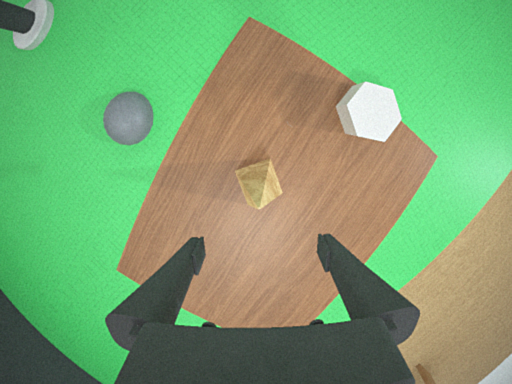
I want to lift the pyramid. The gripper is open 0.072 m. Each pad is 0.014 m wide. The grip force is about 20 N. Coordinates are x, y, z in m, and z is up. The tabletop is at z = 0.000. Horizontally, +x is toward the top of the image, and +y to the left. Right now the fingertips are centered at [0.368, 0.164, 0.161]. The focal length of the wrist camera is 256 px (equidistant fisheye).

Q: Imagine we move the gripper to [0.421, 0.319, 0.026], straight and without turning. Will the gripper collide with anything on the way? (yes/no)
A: no
